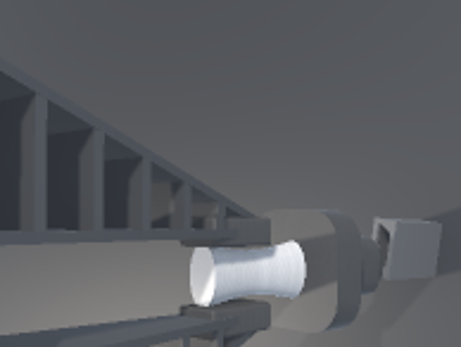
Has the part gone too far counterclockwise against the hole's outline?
Yes
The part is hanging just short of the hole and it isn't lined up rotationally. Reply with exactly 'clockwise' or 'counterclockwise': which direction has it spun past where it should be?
counterclockwise
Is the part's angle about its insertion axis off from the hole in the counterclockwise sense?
Yes.
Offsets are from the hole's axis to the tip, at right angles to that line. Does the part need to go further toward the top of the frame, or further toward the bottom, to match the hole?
Further toward the top
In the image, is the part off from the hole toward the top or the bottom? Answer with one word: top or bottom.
bottom
